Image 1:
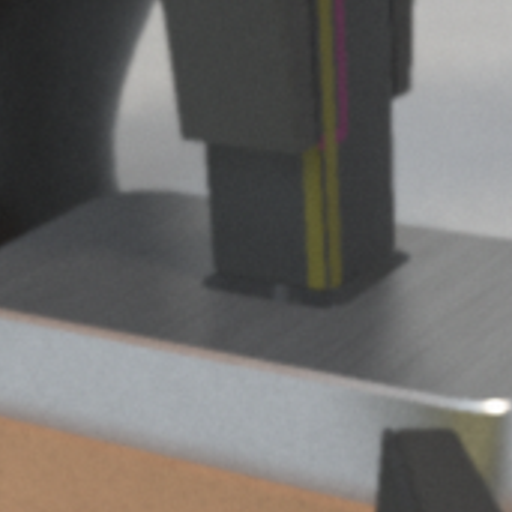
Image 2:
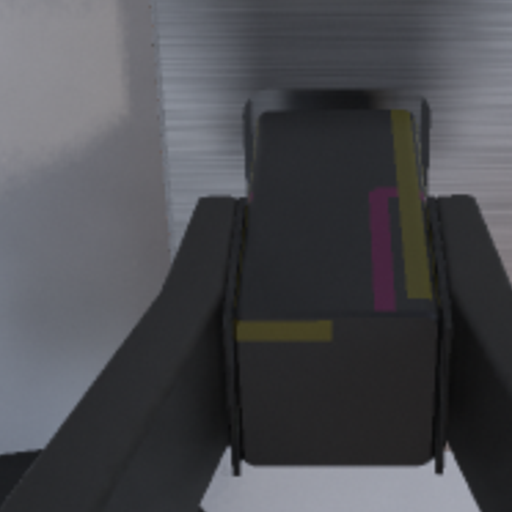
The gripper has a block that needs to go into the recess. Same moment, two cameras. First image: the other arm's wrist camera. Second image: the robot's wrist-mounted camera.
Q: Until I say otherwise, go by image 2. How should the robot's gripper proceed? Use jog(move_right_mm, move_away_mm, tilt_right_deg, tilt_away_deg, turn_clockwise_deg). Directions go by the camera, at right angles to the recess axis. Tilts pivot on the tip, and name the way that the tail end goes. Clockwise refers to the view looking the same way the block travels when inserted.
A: jog(0.0, -0.1, 0, 0, 0)
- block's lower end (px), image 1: [304, 260]
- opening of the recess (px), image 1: [306, 269]
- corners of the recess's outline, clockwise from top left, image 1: [191, 286], [279, 231], [420, 253], [336, 311]
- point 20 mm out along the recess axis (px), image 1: [298, 124]
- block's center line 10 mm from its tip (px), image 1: [301, 188]
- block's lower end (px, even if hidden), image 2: [337, 178]
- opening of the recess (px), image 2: [337, 171]
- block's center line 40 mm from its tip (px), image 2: [337, 388]
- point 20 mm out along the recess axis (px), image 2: [337, 262]
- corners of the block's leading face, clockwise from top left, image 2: [260, 112], [412, 111], [409, 240], [265, 240]
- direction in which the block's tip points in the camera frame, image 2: [0.01, -0.49, 0.87]
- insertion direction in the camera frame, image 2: [0.01, -0.49, 0.87]
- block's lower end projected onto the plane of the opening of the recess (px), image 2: [337, 172]
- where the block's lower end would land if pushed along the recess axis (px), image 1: [305, 269]
